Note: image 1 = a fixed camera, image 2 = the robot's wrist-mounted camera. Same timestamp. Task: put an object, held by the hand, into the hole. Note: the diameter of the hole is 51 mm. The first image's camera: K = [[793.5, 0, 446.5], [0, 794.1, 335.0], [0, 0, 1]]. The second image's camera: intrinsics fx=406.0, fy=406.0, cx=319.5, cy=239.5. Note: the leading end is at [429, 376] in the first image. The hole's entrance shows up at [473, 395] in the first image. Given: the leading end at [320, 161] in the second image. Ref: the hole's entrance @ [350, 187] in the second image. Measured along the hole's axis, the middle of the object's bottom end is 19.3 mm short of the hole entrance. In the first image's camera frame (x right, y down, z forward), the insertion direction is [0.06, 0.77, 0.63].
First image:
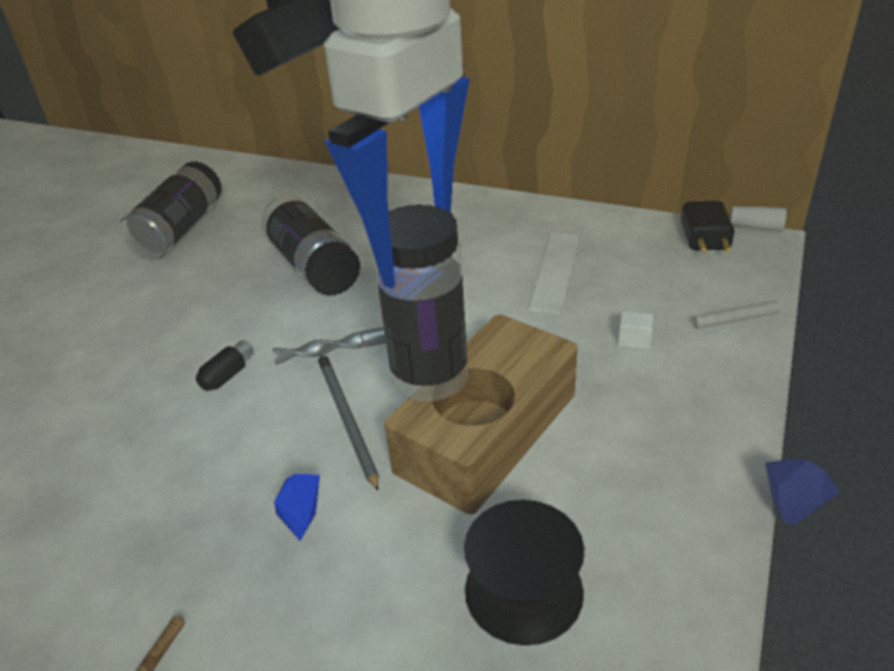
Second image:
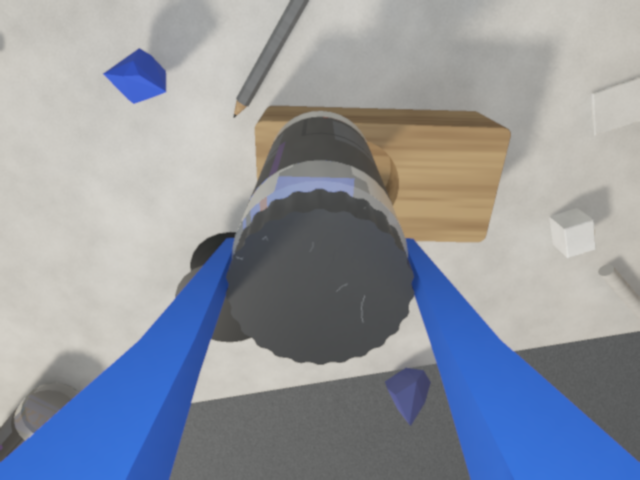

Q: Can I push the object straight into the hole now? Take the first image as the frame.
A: No. Move the object 25.4 mm right. Then push it straight in.
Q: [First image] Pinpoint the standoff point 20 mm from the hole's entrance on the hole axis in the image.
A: [472, 371]
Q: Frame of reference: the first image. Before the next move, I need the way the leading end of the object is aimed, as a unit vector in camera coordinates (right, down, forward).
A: [0.06, 0.77, 0.63]
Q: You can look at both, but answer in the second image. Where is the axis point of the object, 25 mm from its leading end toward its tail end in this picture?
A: [320, 180]
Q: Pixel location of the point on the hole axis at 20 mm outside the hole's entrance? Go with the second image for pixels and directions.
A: [353, 202]
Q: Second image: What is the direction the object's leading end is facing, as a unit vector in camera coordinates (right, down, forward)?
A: [0.00, -0.47, 0.88]
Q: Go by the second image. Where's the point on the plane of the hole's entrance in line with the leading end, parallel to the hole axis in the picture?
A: [320, 150]
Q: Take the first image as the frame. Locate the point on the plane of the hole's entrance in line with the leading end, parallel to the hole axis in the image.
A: [432, 400]
